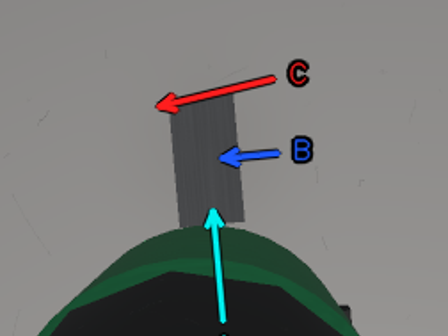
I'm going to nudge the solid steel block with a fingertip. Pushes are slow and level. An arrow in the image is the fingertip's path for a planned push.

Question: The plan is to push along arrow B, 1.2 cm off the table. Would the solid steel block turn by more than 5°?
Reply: No.
